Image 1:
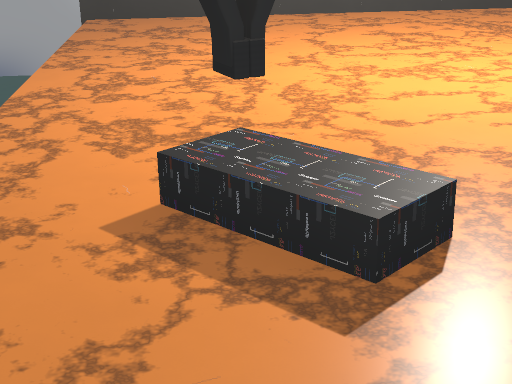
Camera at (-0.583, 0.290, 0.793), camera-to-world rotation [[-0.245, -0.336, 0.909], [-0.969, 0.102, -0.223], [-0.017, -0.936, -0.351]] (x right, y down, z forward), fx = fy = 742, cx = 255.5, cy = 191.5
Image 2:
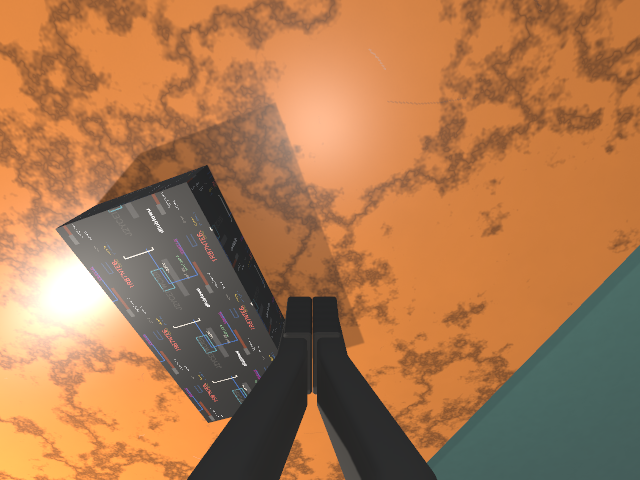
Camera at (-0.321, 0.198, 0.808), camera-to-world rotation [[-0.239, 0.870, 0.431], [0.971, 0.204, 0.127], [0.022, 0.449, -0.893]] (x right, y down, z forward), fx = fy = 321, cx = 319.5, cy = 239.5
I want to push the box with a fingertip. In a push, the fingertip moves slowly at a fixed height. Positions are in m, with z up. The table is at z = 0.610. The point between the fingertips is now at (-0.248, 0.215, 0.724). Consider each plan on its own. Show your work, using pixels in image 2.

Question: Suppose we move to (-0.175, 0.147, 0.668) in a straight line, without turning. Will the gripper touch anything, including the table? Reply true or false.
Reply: Path of the gripper's tip: (312, 325) to (166, 334)
Height above the table: 0.114 m to 0.058 m
Nothing is in the way.
Answer: false

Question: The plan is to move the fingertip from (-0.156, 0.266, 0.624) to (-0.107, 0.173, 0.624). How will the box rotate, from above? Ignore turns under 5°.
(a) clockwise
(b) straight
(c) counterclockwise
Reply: Center of mass: (207, 309)
Path: (350, 337) to (220, 364)
Looking along the push, its line passes 0.057 m left of the center of mass.
Pushing on the left turns it clockwise.
Answer: a

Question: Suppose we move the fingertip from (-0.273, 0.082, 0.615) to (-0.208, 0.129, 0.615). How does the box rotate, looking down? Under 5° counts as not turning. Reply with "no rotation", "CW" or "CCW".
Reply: Center of mass: (207, 309)
Path: (90, 117) to (172, 236)
Looking along the push, its line passes 0.001 m left of the center of mass.
That leaves almost no lever to turn it.
Answer: no rotation
